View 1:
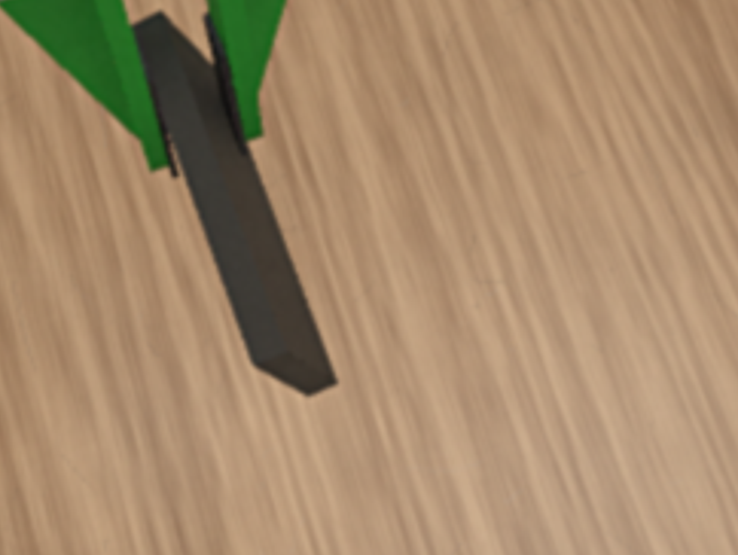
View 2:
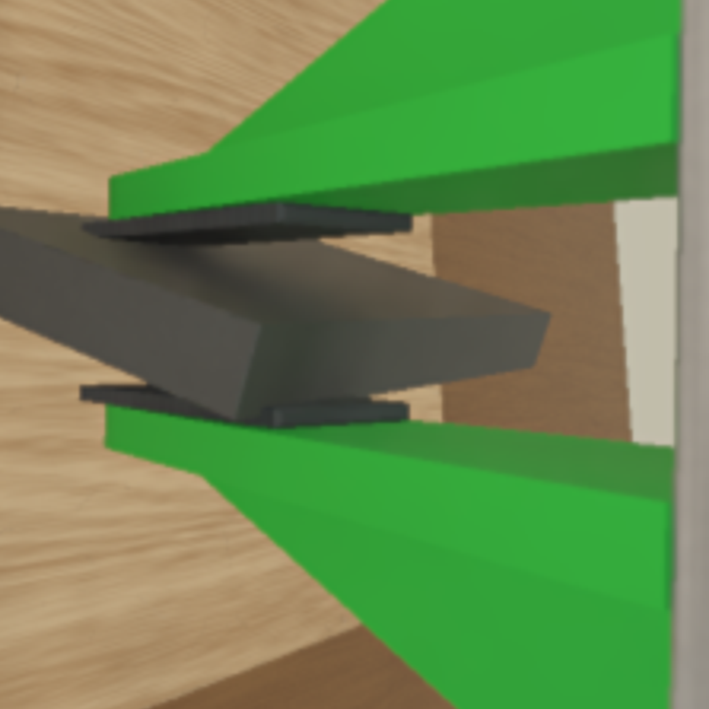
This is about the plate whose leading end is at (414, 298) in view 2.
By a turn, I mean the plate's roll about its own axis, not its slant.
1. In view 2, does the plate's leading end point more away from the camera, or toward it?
Away
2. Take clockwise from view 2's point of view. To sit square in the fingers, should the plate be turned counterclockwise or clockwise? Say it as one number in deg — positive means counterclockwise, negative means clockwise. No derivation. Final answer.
17
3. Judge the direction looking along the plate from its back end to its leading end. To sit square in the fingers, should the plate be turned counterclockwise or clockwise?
Counterclockwise
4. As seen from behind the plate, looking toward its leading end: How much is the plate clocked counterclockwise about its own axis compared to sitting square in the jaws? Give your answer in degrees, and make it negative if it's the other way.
-17
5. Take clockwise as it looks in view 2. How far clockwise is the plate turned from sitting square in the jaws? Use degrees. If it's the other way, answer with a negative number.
17
